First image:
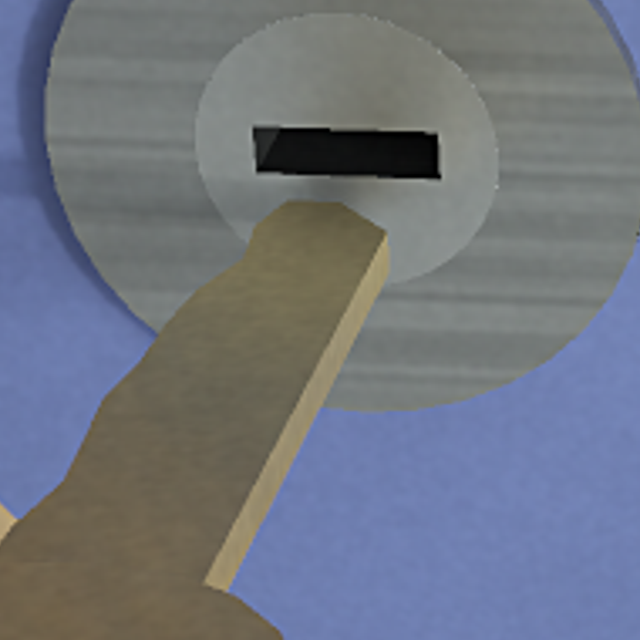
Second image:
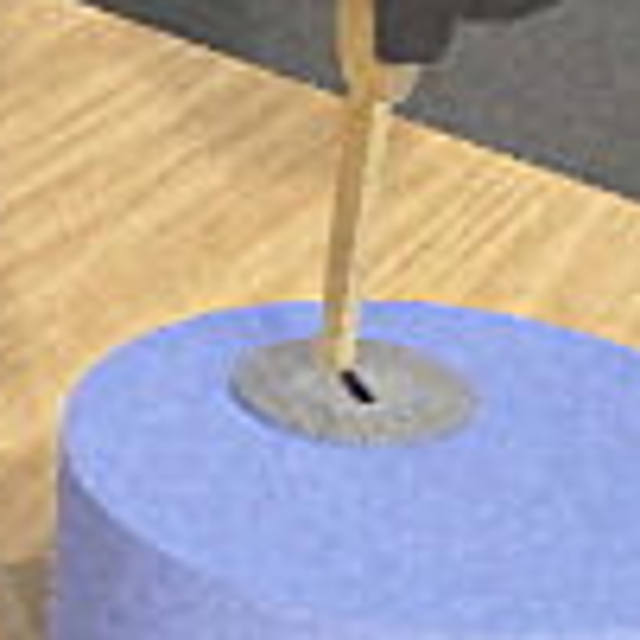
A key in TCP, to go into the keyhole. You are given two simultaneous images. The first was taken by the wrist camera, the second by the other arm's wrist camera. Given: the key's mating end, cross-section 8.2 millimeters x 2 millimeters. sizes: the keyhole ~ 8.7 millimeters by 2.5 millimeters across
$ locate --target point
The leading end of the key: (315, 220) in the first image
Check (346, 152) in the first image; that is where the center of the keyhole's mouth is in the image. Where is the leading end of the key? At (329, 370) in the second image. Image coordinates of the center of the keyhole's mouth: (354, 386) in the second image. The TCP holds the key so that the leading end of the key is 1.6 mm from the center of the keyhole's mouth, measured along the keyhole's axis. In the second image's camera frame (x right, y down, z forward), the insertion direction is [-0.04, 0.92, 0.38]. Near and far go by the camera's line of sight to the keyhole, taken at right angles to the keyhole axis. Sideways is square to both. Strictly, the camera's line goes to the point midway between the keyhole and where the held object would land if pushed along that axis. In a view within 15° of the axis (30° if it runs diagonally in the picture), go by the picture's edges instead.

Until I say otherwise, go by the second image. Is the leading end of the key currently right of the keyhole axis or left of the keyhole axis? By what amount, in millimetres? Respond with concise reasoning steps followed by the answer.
Tip at (329, 370), keyhole at (354, 386)
Gap along the axis ≈ 1.6 mm
Pushed straight in, it lands at (328, 383)
Its miss has a component of 26.9 px left
Scale that way ≈ 8.67 px/mm
Offset = 26.9 / 8.67 = 3.1 mm
Final answer: left, 3.1 mm

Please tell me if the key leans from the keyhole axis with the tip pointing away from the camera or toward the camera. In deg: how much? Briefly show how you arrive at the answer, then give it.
Tip at (329, 370)
30 mm back along its center line: (365, 123)
If it were straight, that would be at (353, 125)
The difference has a component of 3.2 px away from the camera
At about 2.98 px/mm, that's 3.2 / 2.98 = 1.1 mm
Its tail end leans asin(1.1 / 30) = 2° that way, so its tip points toward the camera
Final answer: toward, 2°
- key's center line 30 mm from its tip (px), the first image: (118, 555)
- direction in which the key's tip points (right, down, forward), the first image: [0.05, -0.38, 0.92]
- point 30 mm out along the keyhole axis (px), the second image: (380, 142)
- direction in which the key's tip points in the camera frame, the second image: [-0.09, 0.93, 0.36]
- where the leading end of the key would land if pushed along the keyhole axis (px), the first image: (322, 205)
